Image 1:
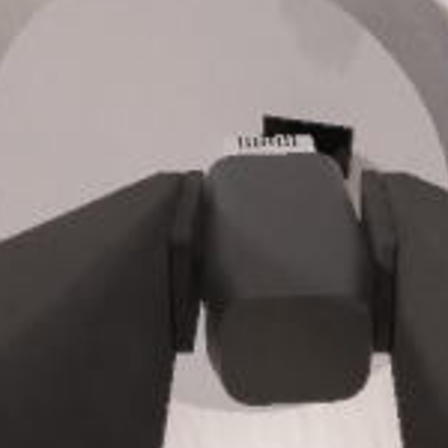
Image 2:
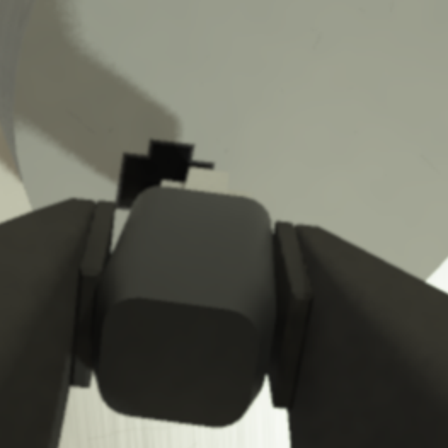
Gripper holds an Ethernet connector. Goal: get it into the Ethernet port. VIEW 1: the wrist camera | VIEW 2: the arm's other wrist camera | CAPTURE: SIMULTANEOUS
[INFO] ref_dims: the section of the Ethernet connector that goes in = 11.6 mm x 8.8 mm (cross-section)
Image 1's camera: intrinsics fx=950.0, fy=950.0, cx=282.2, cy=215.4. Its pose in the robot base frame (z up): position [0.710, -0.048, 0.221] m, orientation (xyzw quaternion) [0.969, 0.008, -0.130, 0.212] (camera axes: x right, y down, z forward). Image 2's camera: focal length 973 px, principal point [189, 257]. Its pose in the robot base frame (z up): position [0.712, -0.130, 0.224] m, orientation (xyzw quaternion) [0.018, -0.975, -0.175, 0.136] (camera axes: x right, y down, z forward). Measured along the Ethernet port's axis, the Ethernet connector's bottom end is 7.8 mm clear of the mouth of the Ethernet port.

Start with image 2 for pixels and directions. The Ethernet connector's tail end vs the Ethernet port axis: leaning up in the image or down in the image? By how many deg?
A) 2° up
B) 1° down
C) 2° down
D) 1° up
A

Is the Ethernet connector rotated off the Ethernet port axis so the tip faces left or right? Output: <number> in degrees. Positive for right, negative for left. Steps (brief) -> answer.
Tip at [204, 210]
30 mm back along its center line: [189, 293]
If it were straight, that would be at [285, 299]
The difference has a component of 91.3 px left
At about 9.47 px/mm, that's 91.3 / 9.47 = 9.6 mm
Its tail end leans asin(9.6 / 30) = 19° that way, so its tip points right
So: 19

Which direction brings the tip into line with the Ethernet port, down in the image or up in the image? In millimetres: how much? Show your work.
Tip at [204, 210], Ethernet port at [164, 185]
Gap along the axis ≈ 7.8 mm
Pushed straight in, it lands at [189, 193]
Its miss has a component of 9.2 px down in the image
Scale that way ≈ 7.03 px/mm
Offset = 9.2 / 7.03 = 1.3 mm
So: 1.3 mm up

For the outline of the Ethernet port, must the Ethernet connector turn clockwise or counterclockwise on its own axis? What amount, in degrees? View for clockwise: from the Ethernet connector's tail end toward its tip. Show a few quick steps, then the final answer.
Across its tip, its midline runs from [160, 204] to [249, 216]
Matched to the Ethernet port, that would run from [160, 201] to [248, 218]
So it's rolled about 4° counterclockwise
So: 4° clockwise
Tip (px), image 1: [266, 159]
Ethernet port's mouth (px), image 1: [306, 147]
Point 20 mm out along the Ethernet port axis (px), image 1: [267, 205]
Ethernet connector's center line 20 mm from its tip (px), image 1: [276, 223]
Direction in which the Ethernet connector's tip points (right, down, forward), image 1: [-0.07, -0.42, 0.91]
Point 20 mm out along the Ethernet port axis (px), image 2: [205, 233]
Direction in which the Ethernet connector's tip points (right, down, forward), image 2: [0.06, -0.33, 0.94]
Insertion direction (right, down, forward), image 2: [-0.26, -0.35, 0.90]
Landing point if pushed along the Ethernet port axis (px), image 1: [281, 139]
